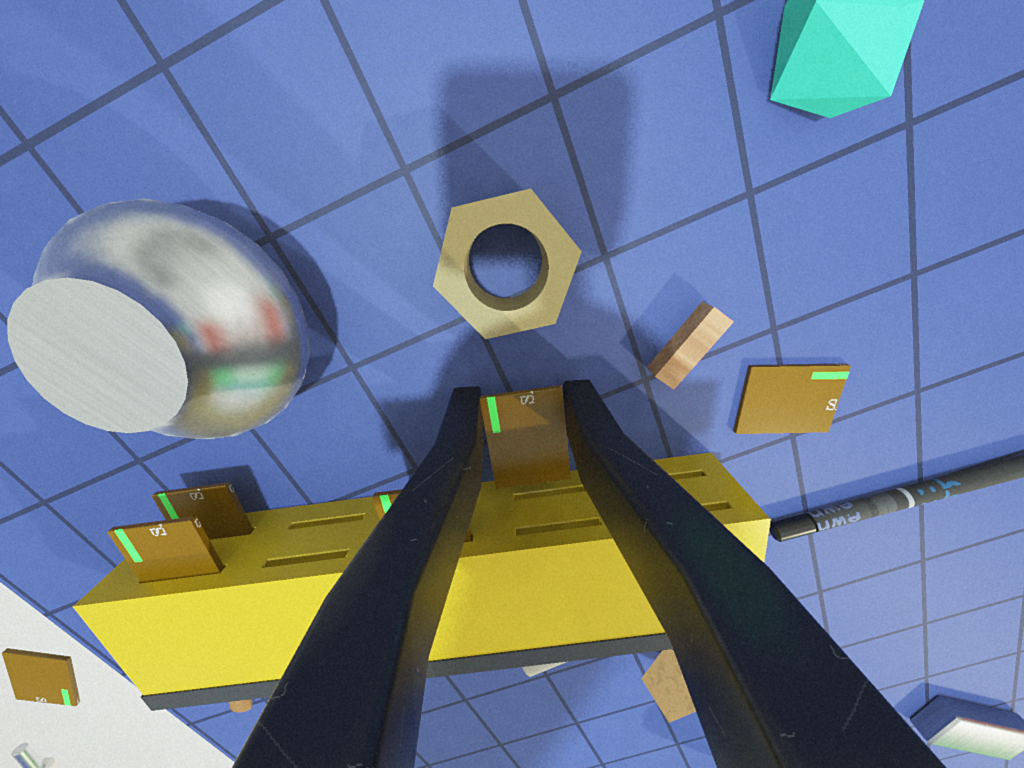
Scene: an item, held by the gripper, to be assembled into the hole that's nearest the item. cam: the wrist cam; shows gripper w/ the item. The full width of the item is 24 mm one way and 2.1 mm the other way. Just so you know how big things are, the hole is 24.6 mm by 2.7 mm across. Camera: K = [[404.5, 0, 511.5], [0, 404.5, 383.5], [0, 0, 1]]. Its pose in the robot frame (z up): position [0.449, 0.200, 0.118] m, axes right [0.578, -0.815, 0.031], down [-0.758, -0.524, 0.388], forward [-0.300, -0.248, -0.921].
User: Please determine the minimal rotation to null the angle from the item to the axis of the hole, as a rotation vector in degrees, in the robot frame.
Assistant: [0, 0, 0]

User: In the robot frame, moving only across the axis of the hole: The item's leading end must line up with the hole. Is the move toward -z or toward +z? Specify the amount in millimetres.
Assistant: -z, 0.5 mm

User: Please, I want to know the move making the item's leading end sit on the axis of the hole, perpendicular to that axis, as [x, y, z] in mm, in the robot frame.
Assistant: [3.7, -3.9, -0.5]

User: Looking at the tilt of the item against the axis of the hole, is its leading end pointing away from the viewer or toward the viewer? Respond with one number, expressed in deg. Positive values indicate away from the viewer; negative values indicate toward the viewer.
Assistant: 0

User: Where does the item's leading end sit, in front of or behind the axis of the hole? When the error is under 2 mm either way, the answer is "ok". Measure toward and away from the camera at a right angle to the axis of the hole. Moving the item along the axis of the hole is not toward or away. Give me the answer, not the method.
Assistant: ok

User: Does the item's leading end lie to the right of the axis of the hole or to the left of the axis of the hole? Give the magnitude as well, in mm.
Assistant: left, 5.3 mm

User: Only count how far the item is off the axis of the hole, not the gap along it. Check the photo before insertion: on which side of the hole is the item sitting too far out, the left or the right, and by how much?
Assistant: The left, 5.3 mm

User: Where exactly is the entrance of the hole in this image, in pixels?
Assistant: [551, 492]

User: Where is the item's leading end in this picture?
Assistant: [533, 482]

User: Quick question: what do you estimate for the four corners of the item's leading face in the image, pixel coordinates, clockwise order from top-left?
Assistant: [496, 484], [569, 475], [570, 479], [496, 489]

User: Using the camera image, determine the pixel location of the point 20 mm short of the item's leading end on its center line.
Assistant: [525, 427]

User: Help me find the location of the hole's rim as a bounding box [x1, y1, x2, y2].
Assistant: [513, 484, 589, 499]

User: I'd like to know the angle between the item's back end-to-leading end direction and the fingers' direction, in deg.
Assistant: 93°

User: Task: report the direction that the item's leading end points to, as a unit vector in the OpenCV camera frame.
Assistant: [0.13, 0.91, 0.39]

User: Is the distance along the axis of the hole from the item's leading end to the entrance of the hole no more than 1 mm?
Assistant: no

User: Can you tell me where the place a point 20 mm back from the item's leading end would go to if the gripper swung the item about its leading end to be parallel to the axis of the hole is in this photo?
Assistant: [525, 427]

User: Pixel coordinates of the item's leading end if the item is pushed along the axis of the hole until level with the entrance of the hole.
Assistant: [535, 495]

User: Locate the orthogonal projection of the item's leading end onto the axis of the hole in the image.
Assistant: [549, 479]

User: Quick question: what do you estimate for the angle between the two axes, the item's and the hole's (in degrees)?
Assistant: 0°

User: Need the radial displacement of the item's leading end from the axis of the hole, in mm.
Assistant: 5.4 mm
